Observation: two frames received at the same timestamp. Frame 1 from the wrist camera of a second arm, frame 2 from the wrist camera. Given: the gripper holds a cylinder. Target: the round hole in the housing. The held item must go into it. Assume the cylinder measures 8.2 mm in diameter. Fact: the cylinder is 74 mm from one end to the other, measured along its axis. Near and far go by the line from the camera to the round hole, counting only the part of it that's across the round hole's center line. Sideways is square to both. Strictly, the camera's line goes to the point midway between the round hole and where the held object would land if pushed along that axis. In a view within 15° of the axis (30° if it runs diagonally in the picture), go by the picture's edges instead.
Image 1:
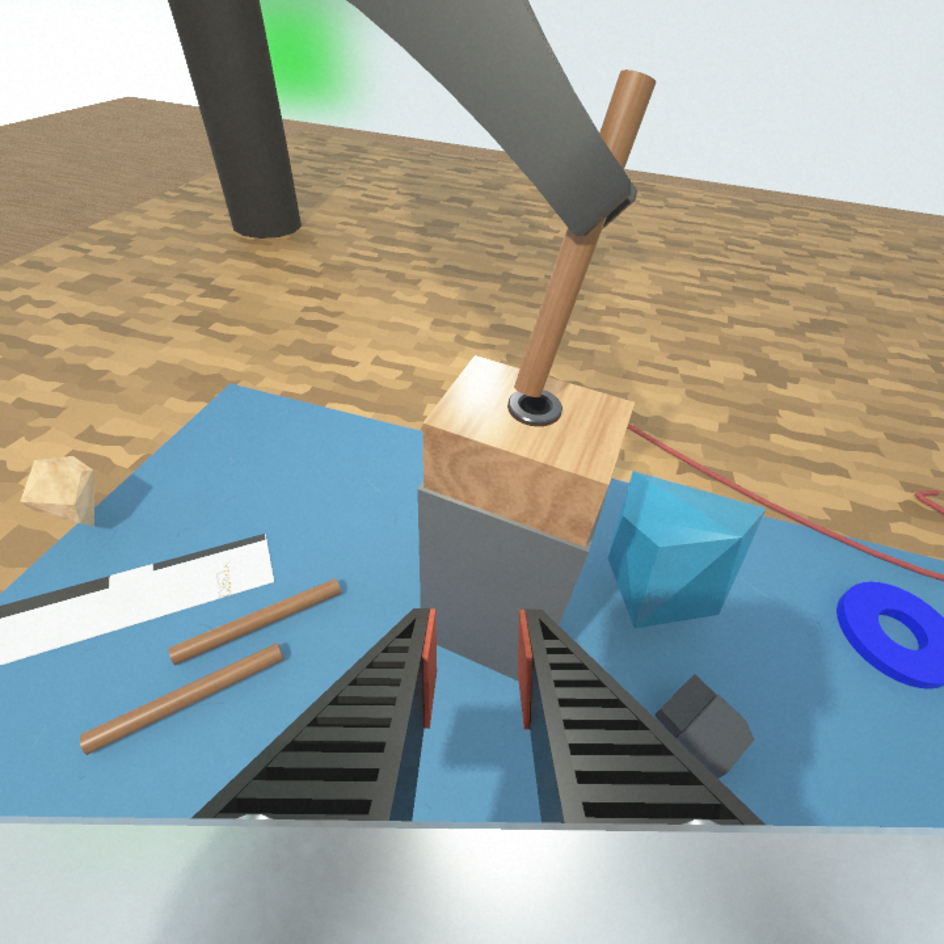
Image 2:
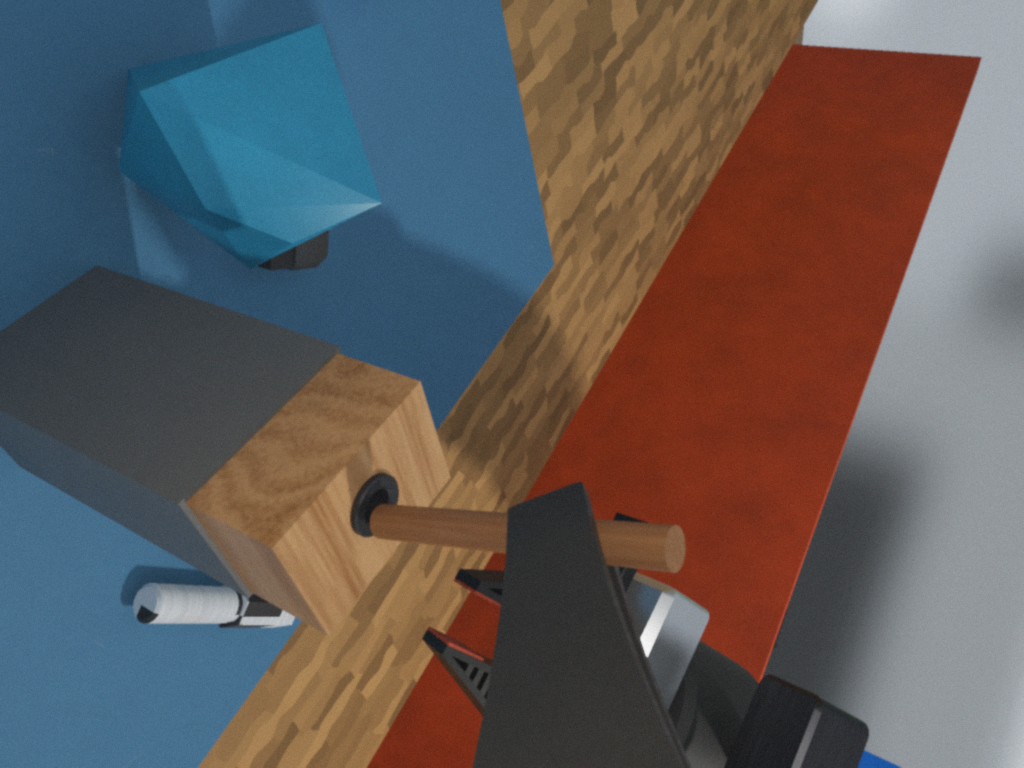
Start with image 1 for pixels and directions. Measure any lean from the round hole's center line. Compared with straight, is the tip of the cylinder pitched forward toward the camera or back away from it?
The tip is pitched forward toward the camera.

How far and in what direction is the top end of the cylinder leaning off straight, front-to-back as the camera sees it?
19° away from the camera

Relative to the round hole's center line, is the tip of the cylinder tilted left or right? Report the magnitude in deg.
left, 9 deg

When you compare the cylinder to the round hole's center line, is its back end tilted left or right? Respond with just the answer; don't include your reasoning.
right

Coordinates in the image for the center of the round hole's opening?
[535, 403]

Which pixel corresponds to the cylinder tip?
[527, 390]

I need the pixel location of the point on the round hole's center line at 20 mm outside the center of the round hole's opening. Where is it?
[547, 343]

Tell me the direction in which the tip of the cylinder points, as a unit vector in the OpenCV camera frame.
[-0.27, 0.84, 0.46]

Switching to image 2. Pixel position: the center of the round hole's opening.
[379, 506]

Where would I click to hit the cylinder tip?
[383, 521]

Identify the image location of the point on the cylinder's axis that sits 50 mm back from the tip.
[560, 538]

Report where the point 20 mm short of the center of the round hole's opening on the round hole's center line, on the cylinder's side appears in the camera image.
[447, 537]

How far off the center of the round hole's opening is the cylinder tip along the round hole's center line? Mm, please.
3.5 mm

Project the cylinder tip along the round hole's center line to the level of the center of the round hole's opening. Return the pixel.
[371, 516]

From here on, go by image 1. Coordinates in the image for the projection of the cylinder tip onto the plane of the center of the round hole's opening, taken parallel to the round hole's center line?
[525, 400]

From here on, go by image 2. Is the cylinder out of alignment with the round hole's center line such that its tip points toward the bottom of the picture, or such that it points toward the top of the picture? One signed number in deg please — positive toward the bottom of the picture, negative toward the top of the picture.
13

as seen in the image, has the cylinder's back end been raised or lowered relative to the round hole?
it's been raised.
